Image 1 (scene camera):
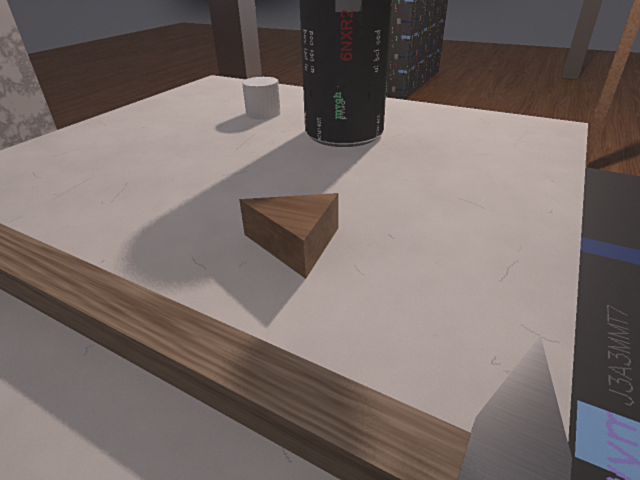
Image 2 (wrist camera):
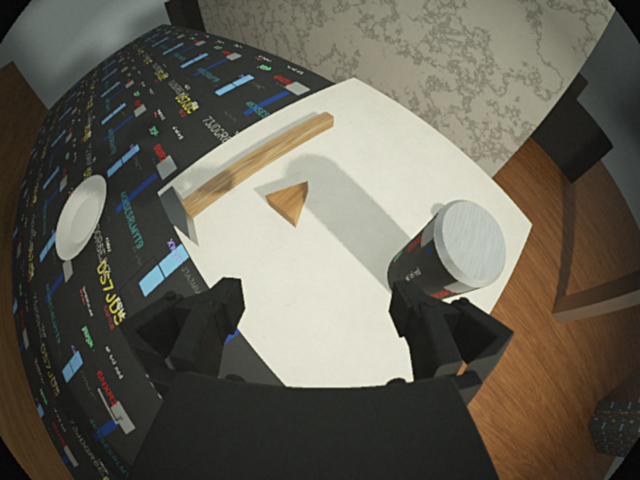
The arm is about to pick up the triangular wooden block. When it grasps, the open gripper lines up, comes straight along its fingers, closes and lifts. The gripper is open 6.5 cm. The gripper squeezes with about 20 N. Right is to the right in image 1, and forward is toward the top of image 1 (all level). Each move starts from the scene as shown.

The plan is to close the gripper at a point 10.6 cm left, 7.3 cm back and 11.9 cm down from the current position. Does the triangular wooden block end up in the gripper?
No.

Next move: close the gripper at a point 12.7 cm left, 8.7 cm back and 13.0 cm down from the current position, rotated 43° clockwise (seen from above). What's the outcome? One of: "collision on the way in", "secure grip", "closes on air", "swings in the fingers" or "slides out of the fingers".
collision on the way in

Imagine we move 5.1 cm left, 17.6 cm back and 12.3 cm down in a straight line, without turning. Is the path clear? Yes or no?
No
